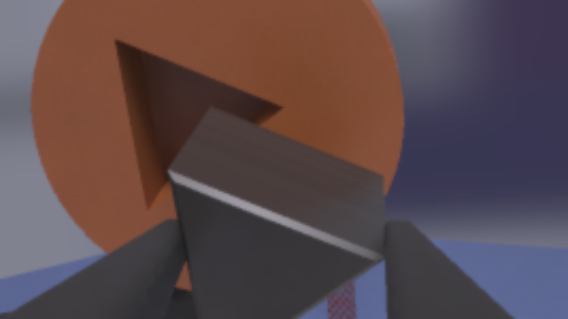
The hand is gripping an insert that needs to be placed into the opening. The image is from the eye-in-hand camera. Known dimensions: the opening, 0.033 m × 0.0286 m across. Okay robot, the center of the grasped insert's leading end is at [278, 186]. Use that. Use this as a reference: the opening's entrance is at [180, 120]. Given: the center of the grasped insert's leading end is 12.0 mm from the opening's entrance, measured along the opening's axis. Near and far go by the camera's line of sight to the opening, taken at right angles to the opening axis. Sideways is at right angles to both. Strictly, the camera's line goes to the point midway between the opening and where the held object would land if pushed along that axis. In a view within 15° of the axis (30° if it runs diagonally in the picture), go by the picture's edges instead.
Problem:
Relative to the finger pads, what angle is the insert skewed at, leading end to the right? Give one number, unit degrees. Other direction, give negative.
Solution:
0
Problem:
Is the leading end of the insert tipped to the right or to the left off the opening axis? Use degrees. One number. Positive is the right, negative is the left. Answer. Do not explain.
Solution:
0
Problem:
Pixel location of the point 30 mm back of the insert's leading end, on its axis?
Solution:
[258, 256]
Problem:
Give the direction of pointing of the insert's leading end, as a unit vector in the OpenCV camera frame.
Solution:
[0.04, -0.26, 0.97]
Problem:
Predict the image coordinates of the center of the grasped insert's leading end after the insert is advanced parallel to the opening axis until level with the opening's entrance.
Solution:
[284, 165]
